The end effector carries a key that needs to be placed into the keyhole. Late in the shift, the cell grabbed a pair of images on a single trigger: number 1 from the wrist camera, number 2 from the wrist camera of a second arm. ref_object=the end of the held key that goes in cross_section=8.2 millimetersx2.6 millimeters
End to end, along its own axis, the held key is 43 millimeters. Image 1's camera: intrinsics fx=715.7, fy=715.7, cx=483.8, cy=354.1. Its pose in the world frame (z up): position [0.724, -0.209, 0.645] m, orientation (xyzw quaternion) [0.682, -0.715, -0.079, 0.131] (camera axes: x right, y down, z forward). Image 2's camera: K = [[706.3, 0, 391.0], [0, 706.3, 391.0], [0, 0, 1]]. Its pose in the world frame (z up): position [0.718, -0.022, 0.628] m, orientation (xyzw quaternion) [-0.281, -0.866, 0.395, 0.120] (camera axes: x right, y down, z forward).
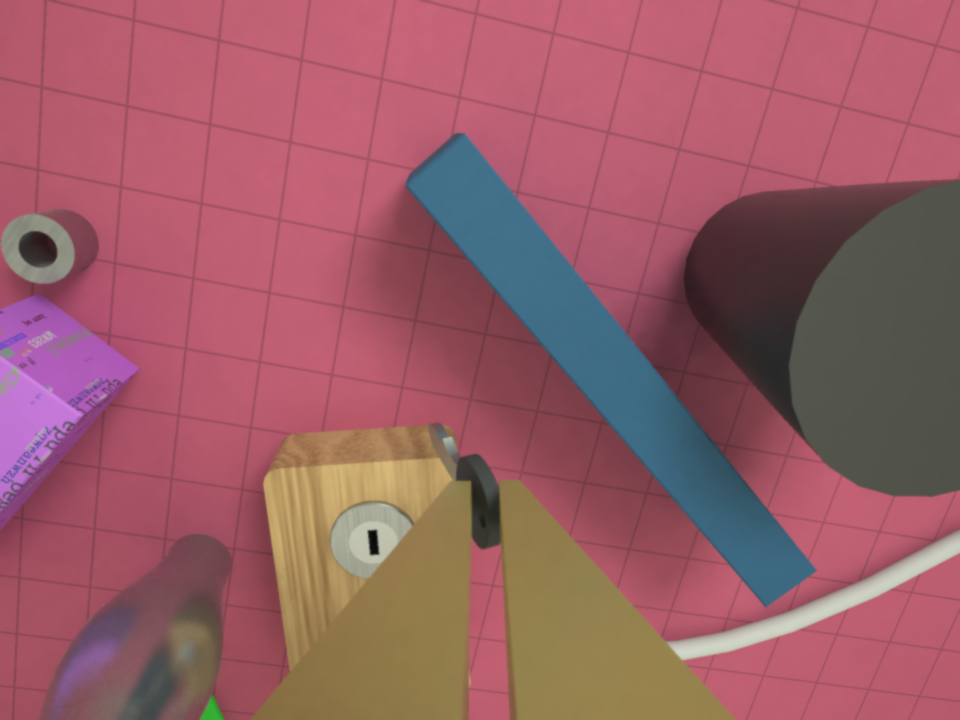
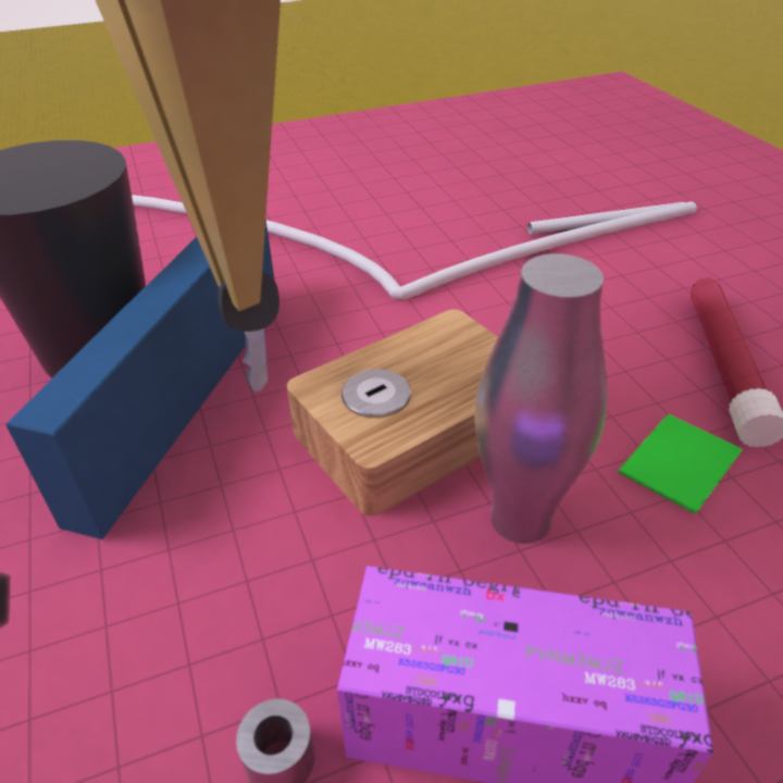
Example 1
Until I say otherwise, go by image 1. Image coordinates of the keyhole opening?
(373, 542)
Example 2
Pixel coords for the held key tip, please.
(433, 426)
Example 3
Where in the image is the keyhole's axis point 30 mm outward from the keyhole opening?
(365, 606)
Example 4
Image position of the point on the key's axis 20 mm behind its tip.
(459, 470)
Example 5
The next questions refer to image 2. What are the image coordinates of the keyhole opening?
(376, 390)
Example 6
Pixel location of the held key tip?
(256, 390)
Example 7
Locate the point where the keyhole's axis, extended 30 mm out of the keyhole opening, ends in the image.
(373, 324)
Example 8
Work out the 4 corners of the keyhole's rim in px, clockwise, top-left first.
(364, 393), (383, 384), (387, 388), (368, 397)
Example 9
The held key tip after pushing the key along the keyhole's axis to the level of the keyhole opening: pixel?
(258, 403)
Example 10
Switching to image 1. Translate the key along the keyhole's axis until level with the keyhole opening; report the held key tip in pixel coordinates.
(432, 418)
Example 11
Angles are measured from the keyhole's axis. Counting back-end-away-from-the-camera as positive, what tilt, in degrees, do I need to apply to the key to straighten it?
-11.3 degrees
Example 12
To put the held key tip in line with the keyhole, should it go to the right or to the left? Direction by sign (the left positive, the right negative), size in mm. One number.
15
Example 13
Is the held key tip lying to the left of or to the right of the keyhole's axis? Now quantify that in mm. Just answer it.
15 mm right
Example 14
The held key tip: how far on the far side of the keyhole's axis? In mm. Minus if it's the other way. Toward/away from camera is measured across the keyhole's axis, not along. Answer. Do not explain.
-40
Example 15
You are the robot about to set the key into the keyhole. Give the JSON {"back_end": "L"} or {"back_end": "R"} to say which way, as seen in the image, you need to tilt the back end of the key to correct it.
{"back_end": "L"}
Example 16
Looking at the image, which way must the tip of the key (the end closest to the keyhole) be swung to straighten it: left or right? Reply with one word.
right
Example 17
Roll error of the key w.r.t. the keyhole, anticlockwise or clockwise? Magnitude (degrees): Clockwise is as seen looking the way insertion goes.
1.2° clockwise
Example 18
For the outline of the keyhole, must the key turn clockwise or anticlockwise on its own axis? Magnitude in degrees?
1.2° anticlockwise
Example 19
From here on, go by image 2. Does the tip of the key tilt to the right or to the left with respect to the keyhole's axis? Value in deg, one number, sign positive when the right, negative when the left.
-3.4
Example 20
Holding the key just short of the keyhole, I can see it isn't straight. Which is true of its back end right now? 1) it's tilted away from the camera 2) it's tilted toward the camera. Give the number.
1
